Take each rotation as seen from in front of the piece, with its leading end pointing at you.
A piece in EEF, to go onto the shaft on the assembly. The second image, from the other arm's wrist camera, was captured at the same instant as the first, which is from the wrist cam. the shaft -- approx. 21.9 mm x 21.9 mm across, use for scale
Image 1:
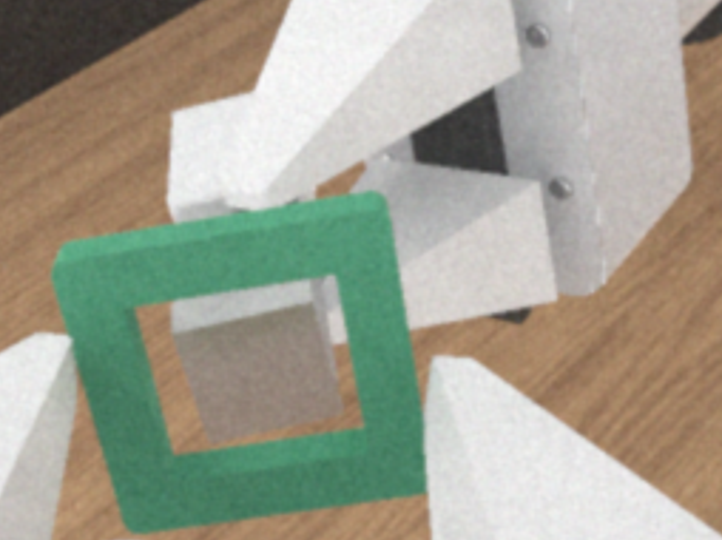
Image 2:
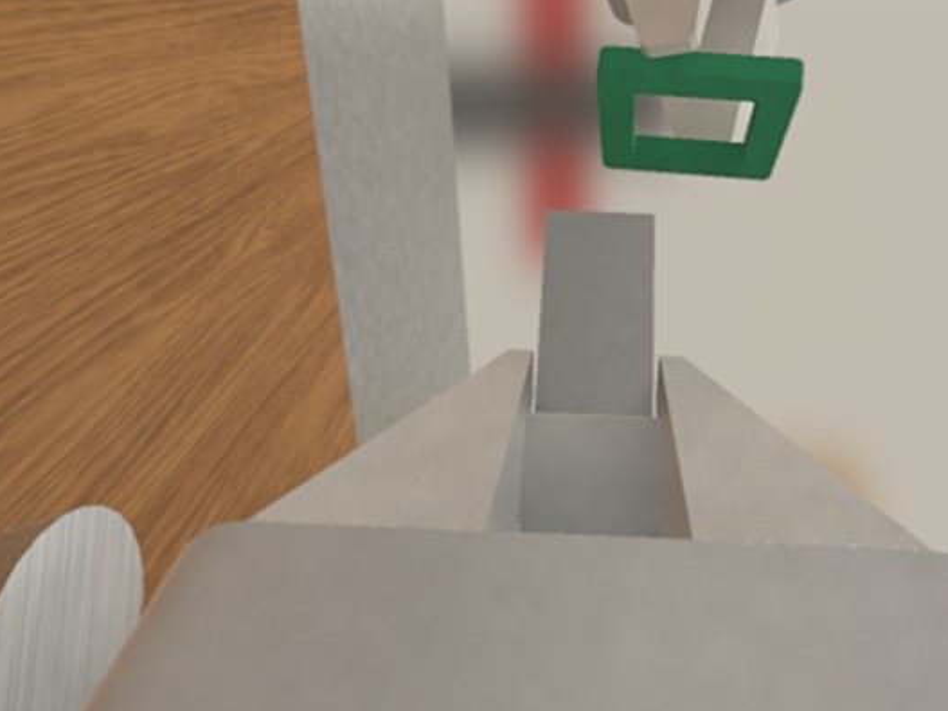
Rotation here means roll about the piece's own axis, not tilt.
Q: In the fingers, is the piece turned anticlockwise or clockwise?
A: clockwise
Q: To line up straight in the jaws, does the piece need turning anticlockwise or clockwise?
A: anticlockwise
